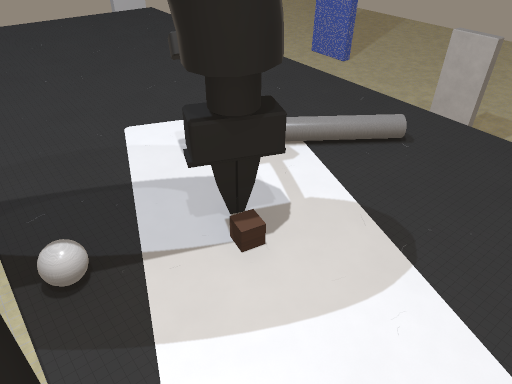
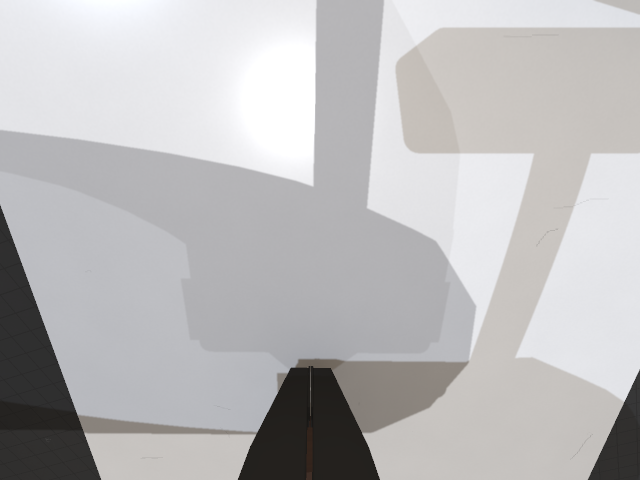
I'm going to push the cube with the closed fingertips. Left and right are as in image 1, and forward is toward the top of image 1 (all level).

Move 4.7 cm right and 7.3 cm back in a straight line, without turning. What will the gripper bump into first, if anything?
The cube
